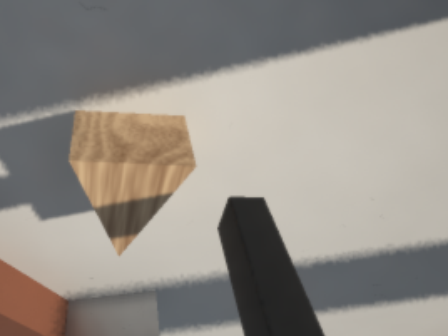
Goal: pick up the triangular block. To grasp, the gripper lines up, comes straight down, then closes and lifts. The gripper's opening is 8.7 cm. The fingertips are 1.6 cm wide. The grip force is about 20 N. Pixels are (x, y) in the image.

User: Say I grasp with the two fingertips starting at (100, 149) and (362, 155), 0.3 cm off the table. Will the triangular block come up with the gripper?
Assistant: No
